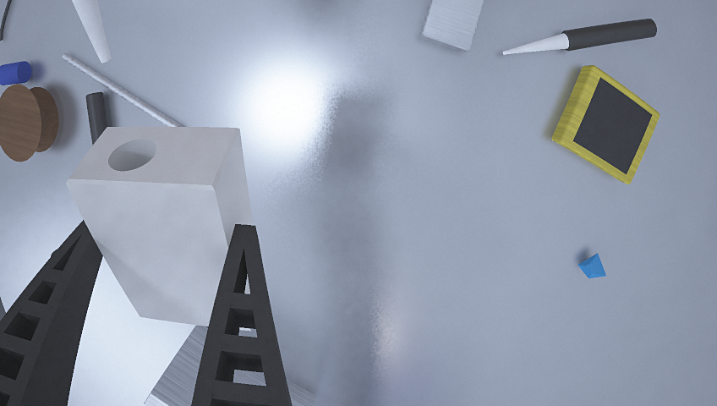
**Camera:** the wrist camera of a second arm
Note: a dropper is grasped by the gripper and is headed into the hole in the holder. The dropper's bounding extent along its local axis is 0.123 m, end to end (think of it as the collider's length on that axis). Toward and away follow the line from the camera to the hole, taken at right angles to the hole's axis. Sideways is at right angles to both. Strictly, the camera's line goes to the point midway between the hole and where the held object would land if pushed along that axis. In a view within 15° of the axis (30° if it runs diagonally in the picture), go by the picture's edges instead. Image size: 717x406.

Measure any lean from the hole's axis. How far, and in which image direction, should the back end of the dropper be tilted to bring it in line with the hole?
7° to the right

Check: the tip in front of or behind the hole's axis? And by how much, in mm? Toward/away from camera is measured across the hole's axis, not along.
behind, 0.1 mm

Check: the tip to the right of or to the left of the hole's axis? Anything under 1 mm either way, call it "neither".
neither

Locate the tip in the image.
[106, 60]

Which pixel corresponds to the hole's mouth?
[132, 154]

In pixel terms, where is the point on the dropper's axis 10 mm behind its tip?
[88, 11]

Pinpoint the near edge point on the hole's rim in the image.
[136, 168]

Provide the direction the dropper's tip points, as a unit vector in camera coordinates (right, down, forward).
[0.07, 0.71, 0.70]

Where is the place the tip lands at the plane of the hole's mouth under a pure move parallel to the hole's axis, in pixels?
[132, 154]

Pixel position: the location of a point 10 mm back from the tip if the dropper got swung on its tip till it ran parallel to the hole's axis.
[95, 9]
